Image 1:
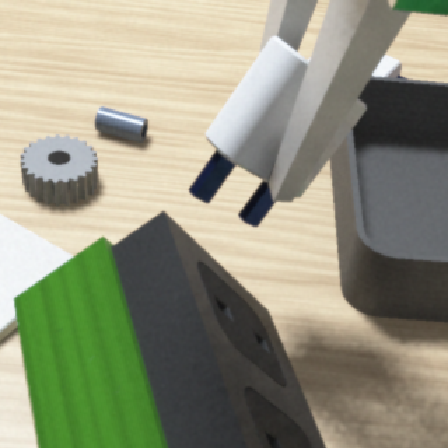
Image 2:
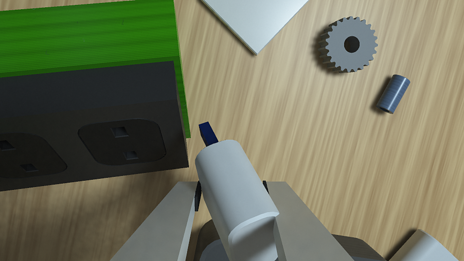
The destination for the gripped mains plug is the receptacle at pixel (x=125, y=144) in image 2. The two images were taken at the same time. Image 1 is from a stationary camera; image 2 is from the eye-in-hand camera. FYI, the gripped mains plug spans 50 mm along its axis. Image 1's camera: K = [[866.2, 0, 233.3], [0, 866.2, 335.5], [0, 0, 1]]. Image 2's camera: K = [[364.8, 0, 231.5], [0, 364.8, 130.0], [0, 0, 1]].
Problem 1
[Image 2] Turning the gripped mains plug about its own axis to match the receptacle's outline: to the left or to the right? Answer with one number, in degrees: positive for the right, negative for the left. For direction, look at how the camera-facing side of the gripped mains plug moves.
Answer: +2

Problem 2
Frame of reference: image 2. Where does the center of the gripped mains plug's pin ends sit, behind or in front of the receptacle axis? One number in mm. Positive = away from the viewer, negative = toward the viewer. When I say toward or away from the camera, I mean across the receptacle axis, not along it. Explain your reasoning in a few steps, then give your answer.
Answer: Image 2: tip at (207, 145), receptacle at (125, 144)
Image 1: tip at (222, 210), receptacle at (243, 324)
Let g be the gap along the axis, d the offset away from image 2's camera, and s the offset to the right in image 2
s ≈ 34.5 mm
In image 2 it looks 1.3 mm out along the axis: 0.88 g + 0.48 d - 0.06 s = 1.3
In image 1 it looks -32.6 mm across the axis (down is positive): 0.7 d - 0.72 s = -32.6
Solving: g = 9.9 mm, d = -11.1 mm
Answer: -11.1

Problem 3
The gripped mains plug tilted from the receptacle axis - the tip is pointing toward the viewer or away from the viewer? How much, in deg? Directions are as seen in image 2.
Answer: 16 degrees away
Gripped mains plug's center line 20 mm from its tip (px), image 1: (261, 156)
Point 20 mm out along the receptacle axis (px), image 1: (301, 288)
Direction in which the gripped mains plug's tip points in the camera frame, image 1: [-0.58, 0.76, 0.29]
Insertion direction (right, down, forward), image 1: [-0.82, 0.51, 0.25]
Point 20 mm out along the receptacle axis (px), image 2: (126, 186)
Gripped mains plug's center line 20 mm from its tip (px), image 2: (224, 181)
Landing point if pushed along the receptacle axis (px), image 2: (204, 125)
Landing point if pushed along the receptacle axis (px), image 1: (196, 228)

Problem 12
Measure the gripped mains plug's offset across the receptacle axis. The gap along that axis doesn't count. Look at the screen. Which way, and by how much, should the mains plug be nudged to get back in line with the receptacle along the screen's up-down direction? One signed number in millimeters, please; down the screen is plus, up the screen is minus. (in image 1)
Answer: +31.5 mm

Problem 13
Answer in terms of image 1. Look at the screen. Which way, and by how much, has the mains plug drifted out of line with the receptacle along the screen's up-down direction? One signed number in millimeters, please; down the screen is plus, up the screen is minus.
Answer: -31.5 mm
